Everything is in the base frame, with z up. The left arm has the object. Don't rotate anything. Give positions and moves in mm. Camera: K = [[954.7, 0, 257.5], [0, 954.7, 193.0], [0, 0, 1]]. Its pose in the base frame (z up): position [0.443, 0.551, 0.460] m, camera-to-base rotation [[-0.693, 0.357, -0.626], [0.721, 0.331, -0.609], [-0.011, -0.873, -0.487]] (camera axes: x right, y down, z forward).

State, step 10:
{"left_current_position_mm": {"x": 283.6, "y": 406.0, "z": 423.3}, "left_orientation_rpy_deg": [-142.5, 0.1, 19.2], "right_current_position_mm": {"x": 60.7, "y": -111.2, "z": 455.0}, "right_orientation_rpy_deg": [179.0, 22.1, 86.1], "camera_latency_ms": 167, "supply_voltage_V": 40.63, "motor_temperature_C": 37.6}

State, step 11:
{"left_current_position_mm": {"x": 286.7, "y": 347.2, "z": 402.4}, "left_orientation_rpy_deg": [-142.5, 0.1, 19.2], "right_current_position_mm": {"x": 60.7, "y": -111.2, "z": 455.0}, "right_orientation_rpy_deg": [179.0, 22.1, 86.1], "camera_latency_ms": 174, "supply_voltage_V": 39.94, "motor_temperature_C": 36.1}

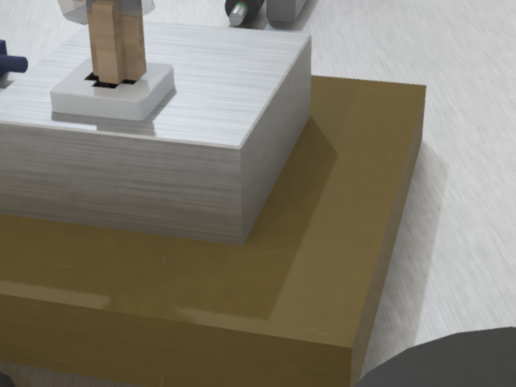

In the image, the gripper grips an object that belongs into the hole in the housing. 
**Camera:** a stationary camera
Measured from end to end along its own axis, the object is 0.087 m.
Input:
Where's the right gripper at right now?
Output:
{"x": 60.7, "y": -111.2, "z": 455.0}
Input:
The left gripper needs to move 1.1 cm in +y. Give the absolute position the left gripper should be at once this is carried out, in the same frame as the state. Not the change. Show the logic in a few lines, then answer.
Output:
Now at {"x": 286.7, "y": 347.2, "z": 402.4}
Move by {"x": 0.0, "y": 11.0, "z": 0.0}
x: 286.7 + 0.0 = 286.7
y: 347.2 + 11.0 = 358.2
z: 402.4 + 0.0 = 402.4
Answer: {"x": 286.7, "y": 358.2, "z": 402.4}
